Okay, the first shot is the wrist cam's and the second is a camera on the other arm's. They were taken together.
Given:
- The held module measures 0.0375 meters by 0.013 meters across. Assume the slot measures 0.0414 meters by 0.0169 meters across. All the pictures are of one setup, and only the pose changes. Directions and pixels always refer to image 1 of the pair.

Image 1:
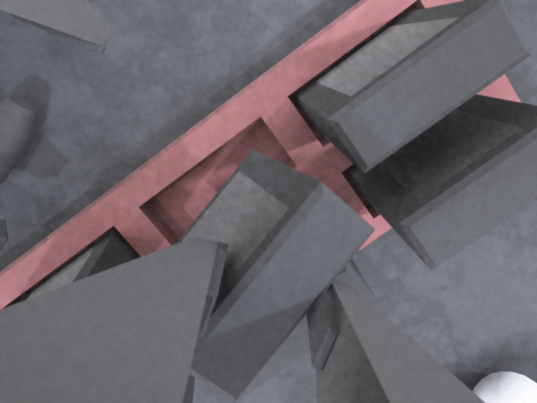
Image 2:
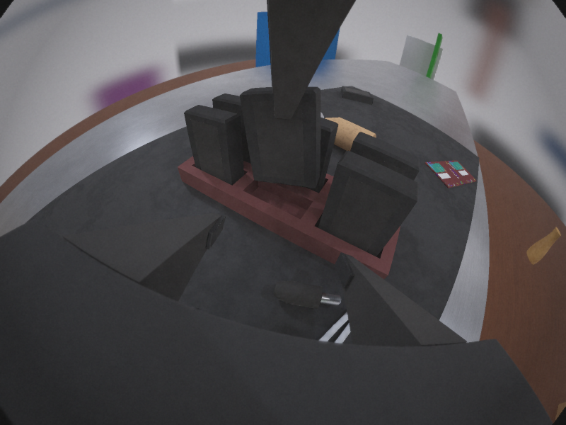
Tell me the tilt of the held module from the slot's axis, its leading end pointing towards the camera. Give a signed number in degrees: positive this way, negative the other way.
-5

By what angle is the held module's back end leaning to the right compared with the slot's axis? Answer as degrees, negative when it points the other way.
+9
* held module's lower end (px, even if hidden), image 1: (224, 220)

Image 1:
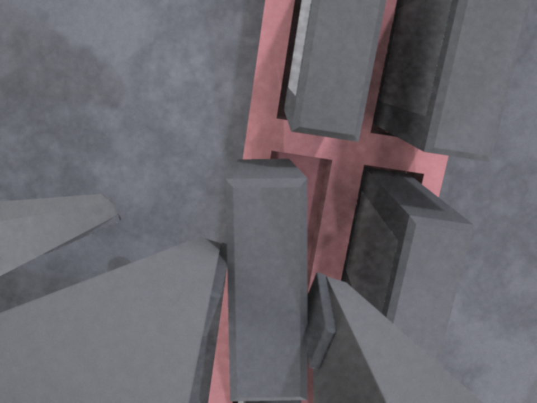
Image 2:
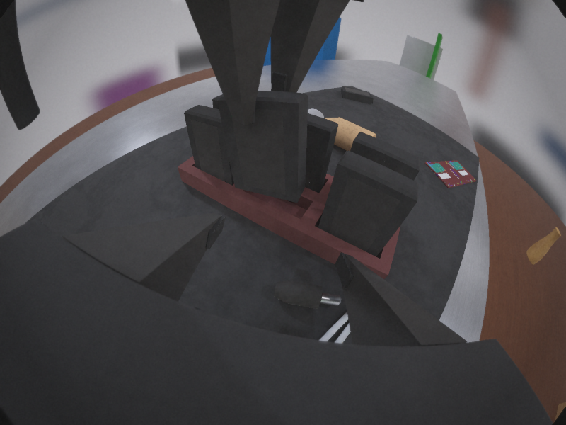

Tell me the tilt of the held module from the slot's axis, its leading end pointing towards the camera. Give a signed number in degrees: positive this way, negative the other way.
-6

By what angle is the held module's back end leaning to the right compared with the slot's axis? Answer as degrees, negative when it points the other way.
+1
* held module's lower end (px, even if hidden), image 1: (264, 230)
